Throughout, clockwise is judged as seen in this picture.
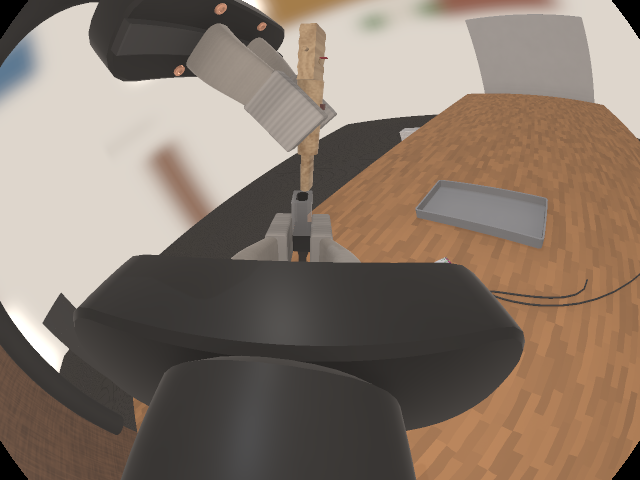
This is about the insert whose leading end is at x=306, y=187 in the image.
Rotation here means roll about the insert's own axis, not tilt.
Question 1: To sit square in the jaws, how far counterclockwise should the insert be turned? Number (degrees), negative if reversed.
0
